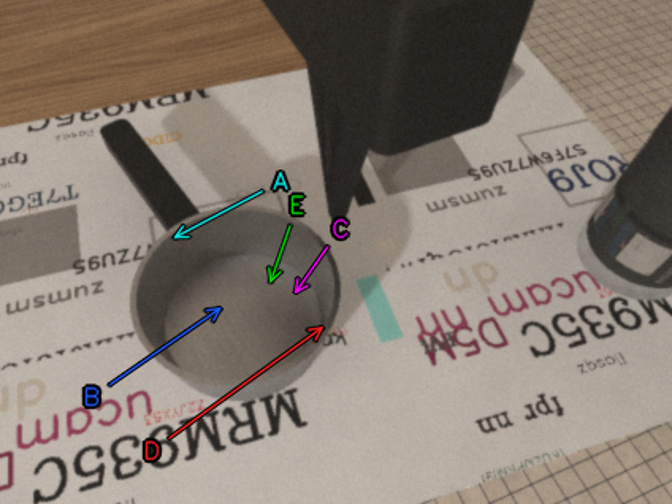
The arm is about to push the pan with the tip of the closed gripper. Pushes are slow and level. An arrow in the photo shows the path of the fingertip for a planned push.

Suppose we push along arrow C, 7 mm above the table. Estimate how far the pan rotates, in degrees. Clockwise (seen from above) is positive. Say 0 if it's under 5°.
16

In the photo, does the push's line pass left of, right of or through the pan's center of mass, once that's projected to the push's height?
Right of it

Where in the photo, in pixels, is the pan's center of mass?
(232, 297)

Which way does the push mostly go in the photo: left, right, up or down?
down
